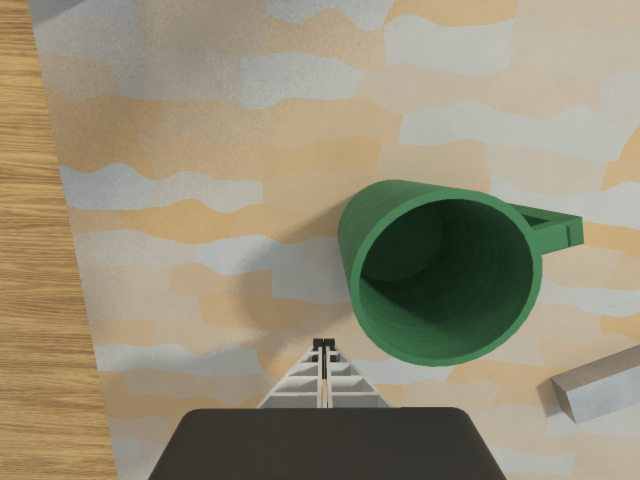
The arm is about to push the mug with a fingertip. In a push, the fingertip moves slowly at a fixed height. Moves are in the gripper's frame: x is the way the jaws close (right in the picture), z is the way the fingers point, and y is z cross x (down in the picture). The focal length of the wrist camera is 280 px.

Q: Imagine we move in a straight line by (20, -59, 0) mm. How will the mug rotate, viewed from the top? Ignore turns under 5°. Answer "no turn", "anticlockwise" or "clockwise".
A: clockwise

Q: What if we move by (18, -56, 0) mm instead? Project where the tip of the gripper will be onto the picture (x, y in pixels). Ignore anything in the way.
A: (354, 259)

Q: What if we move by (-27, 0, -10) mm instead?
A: (277, 357)

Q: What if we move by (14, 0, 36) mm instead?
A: (343, 316)

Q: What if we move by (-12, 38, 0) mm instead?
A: (305, 399)

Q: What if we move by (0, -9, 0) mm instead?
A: (323, 334)

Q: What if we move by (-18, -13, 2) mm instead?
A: (293, 326)

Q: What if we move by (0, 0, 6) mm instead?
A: (323, 341)
